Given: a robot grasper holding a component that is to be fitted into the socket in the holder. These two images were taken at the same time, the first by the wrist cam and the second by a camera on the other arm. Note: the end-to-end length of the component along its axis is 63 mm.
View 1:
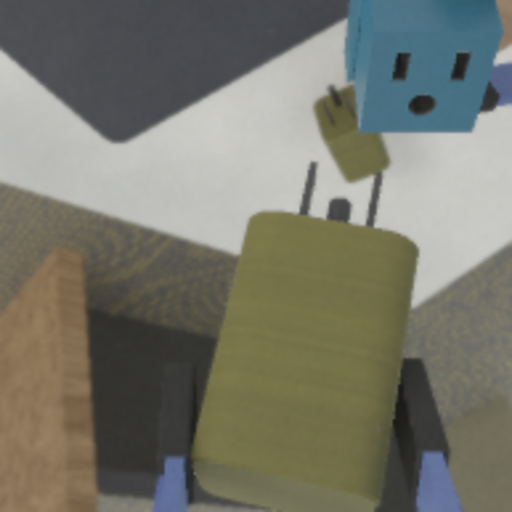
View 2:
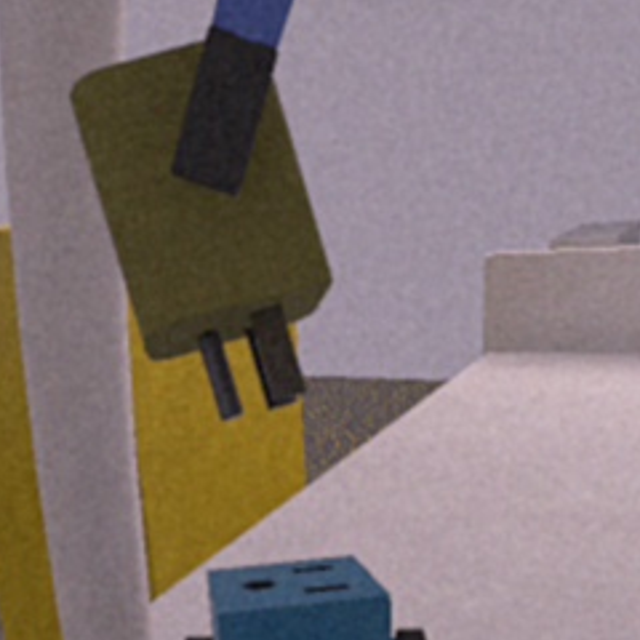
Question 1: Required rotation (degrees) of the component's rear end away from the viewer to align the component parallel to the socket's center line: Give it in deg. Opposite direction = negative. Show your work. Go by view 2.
If it were straight, the component would be seen about 85° from end-on
It's seen about 96° from end-on
Its rear end leans 96 - 85 = 11° away from the viewer, so its tip points toward the viewer
=> -11
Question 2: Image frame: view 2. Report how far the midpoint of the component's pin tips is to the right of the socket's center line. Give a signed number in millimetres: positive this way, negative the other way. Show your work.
Tip at (261, 409), socket at (291, 581)
Gap along the axis ≈ 29.1 mm
Pushed straight in, it lands at (271, 553)
Its miss has a component of 17.3 px to the left
Scale that way ≈ 5.25 px/mm
Offset = 17.3 / 5.25 = 3.3 mm
=> -3.3
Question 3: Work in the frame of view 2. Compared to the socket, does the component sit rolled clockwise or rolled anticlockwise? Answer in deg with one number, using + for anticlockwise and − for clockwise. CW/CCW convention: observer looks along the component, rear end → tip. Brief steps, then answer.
Across its tip, its midline runs from (221, 421) to (301, 397)
Matched to the socket, that would run from (221, 421) to (301, 397)
So it's rolled about 0°
=> 0
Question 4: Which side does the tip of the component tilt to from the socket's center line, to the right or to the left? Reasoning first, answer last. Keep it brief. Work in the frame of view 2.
Tip at (261, 409)
50 mm back along its center line: (186, 158)
If it were straight, that would be at (241, 129)
The difference has a component of 59.6 px to the left
At about 5.38 px/mm, that's 59.6 / 5.38 = 11.1 mm
Its rear end leans asin(11.1 / 50) = 13° that way, so its tip points to the right
=> Right
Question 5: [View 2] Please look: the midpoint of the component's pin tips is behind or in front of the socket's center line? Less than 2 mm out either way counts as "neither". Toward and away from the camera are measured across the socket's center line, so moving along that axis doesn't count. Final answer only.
Behind
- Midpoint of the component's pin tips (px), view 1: (343, 187)
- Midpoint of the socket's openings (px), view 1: (426, 85)
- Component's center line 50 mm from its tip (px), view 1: (295, 426)
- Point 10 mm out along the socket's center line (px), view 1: (432, 117)
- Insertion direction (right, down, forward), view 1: [0.01, -0.83, 0.56]
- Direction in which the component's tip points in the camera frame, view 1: [0.22, -0.90, 0.37]
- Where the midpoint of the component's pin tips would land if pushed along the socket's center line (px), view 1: (335, 88)
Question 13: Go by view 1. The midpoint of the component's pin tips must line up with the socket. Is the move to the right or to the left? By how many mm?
Right, 19.7 mm
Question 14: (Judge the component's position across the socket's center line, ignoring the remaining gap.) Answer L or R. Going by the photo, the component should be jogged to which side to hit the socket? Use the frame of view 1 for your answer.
R
